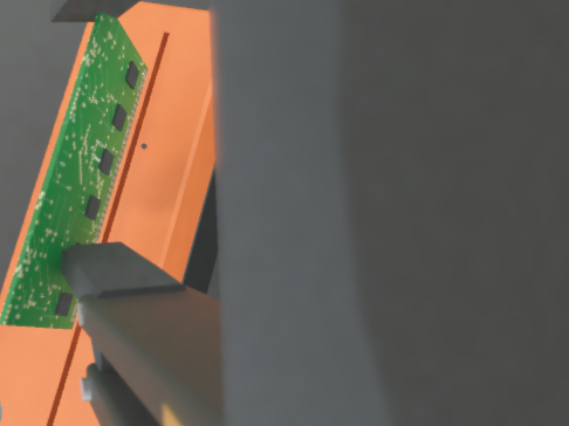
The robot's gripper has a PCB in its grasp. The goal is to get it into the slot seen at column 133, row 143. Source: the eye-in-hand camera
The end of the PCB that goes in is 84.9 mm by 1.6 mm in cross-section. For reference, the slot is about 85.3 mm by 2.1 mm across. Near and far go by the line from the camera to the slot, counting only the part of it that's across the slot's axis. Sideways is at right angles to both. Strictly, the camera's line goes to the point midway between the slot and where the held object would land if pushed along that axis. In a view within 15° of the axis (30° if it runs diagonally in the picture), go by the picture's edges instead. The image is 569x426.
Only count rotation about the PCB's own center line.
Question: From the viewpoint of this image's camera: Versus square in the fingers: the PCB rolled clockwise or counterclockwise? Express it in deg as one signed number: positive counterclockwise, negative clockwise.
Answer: -13
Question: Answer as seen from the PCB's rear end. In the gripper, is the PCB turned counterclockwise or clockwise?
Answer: Clockwise
